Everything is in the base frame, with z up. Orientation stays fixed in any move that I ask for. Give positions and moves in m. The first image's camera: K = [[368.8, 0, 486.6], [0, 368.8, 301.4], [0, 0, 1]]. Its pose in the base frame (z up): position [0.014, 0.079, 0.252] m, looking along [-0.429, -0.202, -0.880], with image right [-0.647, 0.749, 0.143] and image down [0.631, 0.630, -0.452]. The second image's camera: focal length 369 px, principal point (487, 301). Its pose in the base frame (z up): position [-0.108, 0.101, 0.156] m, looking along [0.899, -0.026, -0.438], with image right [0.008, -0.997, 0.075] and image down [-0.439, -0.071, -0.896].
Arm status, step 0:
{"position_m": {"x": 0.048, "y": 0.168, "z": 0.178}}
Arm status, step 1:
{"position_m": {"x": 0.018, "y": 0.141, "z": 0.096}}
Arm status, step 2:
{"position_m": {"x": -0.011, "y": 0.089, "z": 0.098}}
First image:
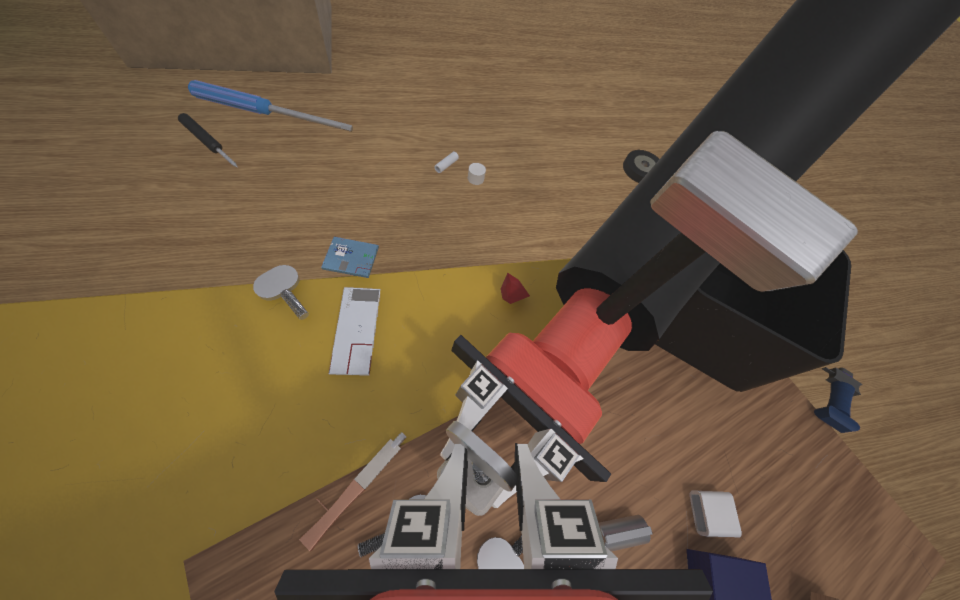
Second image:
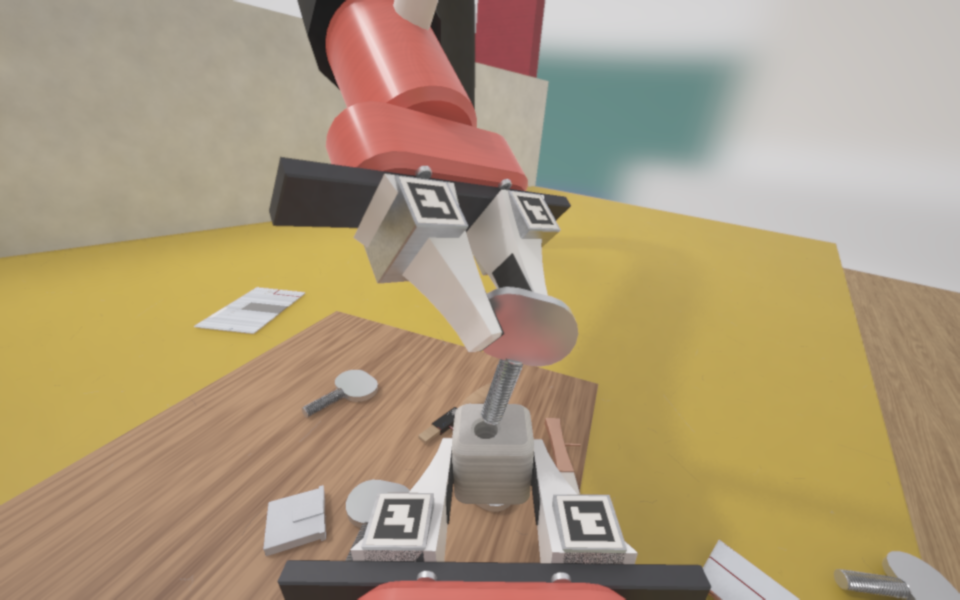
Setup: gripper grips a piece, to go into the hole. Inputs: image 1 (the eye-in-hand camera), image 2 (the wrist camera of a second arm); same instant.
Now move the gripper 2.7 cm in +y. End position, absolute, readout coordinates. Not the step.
{"x": -0.011, "y": 0.116, "z": 0.098}
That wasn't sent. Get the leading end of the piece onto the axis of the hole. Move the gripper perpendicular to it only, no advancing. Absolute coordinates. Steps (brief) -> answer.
Now at {"x": -0.011, "y": 0.089, "z": 0.098}
Move by {"x": -0.001, "y": 0.002, "z": 0.000}
x: -0.011 - 0.001 = -0.012
y: 0.089 + 0.002 = 0.091
z: 0.098 + 0.000 = 0.098
=> {"x": -0.012, "y": 0.091, "z": 0.098}
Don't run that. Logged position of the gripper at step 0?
{"x": 0.048, "y": 0.168, "z": 0.178}
